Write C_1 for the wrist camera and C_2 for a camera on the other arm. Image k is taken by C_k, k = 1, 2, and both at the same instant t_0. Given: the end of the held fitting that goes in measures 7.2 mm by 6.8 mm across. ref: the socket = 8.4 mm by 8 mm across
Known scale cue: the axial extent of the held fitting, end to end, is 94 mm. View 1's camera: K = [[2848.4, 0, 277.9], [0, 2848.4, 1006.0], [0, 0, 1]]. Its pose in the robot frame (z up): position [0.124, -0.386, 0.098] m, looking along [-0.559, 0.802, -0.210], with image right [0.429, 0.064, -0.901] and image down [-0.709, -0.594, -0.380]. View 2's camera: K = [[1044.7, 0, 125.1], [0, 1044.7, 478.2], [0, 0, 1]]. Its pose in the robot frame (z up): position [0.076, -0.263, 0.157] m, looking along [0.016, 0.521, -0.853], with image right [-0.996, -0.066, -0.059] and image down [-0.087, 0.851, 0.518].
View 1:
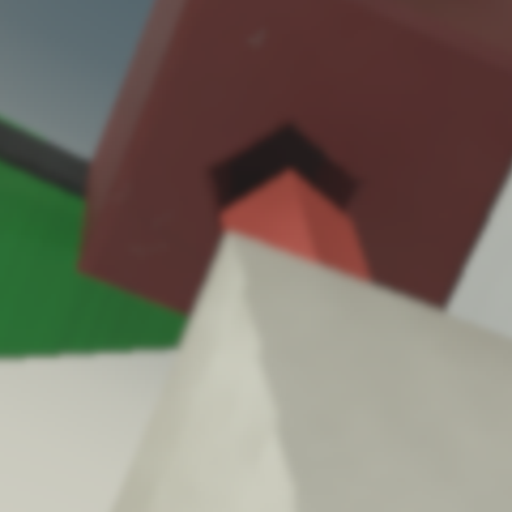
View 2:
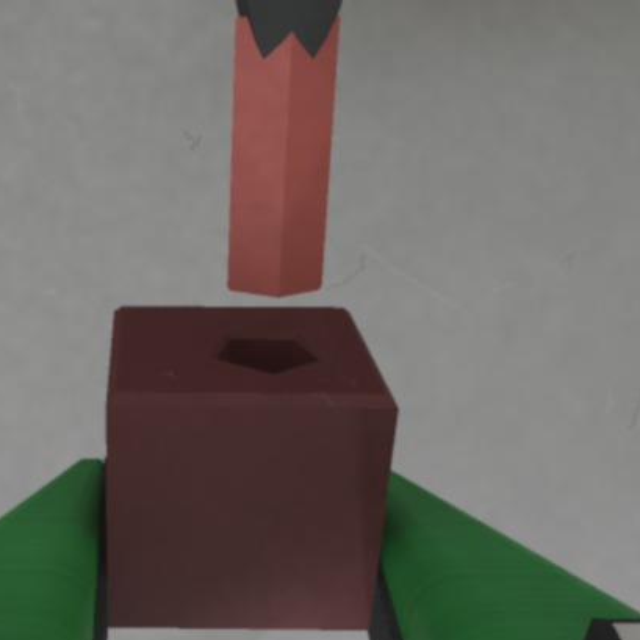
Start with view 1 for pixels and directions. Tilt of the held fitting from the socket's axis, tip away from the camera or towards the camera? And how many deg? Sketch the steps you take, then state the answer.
Tip at (283, 235)
30 mm back along its center line: (347, 470)
If it were straight, that would be at (293, 455)
The difference has a component of 18.5 px away from the camera
At about 20.11 px/mm, that's 18.5 / 20.11 = 0.9 mm
Its rear end leans asin(0.9 / 30) = 2° that way, so its tip points towards the camera
Final answer: Towards, 2°

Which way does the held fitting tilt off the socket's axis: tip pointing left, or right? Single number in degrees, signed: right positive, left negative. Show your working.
Tip at (283, 235)
30 mm back along its center line: (347, 470)
If it were straight, that would be at (293, 455)
The difference has a component of 53.3 px right
At about 21.55 px/mm, that's 53.3 / 21.55 = 2.5 mm
Its rear end leans asin(2.5 / 30) = 5° that way, so its tip points left
Final answer: -5

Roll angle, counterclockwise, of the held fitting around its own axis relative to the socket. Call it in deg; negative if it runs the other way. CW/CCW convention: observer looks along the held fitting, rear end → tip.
0

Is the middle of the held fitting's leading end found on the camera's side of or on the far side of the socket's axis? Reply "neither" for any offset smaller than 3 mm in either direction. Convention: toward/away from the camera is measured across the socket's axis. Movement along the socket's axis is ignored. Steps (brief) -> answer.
View 1: tip at (283, 235), socket at (282, 202)
View 2: tip at (272, 287), socket at (266, 350)
Let g be the gap along the axis, d the offset away from view 1's camera, and s the offset to the right in view 1
s ≈ 0.0 mm
In view 1 it looks 1.7 mm out along the axis: 0.32 g + 0.95 d = 1.7
In view 2 it looks 4.8 mm out along the axis: 0.93 g + 0.2 d + 0.3 s = 4.8
Solving: g = 5.1 mm, d = 0.1 mm
Final answer: neither

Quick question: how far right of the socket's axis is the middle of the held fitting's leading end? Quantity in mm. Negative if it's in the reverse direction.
0.0

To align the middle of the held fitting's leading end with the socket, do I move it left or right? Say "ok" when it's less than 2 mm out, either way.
ok
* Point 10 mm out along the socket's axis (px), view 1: (285, 264)
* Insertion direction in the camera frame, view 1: [-0.01, -0.56, 0.83]
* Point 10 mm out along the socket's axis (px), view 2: (275, 224)
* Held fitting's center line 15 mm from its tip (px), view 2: (282, 77)
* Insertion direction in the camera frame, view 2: [0.00, 0.88, 0.47]
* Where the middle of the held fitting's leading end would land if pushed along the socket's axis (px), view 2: (268, 350)
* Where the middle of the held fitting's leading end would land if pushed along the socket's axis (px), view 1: (282, 204)
